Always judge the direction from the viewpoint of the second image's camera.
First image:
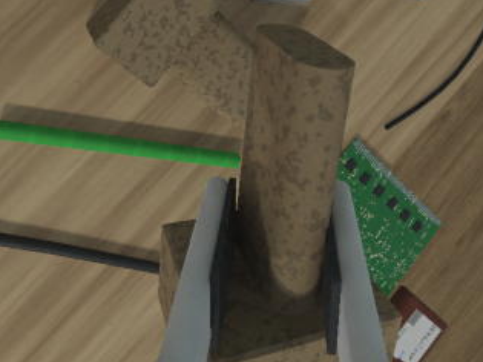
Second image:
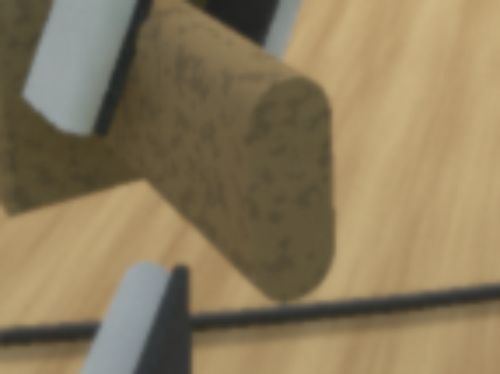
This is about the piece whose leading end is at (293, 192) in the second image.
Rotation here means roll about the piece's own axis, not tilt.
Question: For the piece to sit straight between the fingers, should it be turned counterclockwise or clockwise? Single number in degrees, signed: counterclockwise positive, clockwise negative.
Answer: -25

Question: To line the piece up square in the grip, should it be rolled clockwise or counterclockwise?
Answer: clockwise
